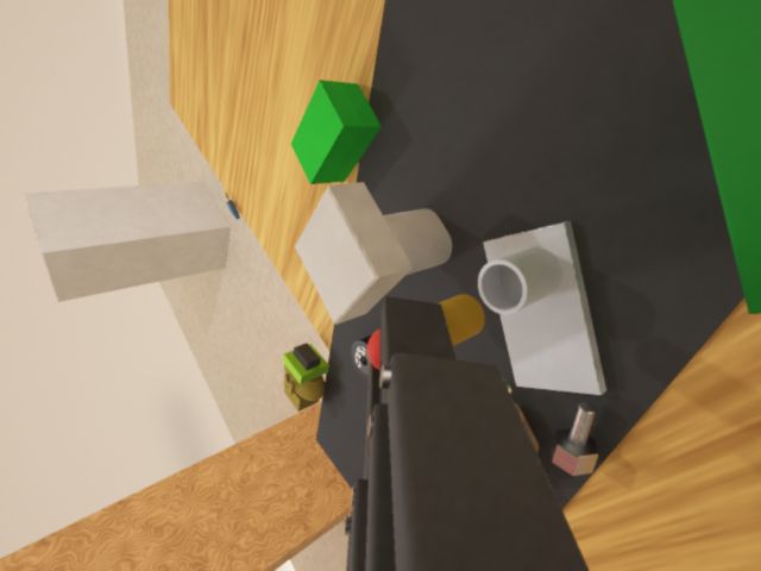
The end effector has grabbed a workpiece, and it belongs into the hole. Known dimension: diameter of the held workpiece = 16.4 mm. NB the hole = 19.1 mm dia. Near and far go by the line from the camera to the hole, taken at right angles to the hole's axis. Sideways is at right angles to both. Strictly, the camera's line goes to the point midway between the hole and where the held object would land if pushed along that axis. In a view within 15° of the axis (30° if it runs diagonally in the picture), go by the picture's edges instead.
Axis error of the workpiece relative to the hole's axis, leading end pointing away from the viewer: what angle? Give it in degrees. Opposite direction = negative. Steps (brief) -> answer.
Leading end at (467,314)
30 mm back along its center line: (413,338)
If it were straight, that would be at (413,338)
The difference has a component of 0.1 px away from the viewer
At about 1.87 px/mm, that's 0.1 / 1.87 = 0.1 mm
Its back end leans asin(0.1 / 30) = 0° that way
Answer: 0
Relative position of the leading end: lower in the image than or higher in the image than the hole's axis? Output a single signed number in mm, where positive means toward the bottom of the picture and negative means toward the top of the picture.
4.5
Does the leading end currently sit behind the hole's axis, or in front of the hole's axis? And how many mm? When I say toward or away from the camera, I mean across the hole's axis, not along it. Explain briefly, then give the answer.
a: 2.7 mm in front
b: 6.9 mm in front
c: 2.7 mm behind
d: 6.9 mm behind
Leading end at (467,314), hole at (501,287)
Gap along the axis ≈ 17.1 mm
Pushed straight in, it lands at (493,303)
Its miss has a component of 13.8 px away from the viewer
Scale that way ≈ 2.01 px/mm
Offset = 13.8 / 2.01 = 6.9 mm
Answer: d
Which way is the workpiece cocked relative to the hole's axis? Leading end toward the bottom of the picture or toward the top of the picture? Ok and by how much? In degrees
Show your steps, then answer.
Leading end at (467,314)
30 mm back along its center line: (413,338)
If it were straight, that would be at (413,338)
The difference has a component of 0.1 px toward the bottom of the picture
At about 2.96 px/mm, that's 0.1 / 2.96 = 0.0 mm
Its back end leans asin(0.0 / 30) = 0° that way
Answer: 0°
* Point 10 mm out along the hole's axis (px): (486,293)
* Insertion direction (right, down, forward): [0.75, -0.24, 0.62]
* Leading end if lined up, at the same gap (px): (475,298)
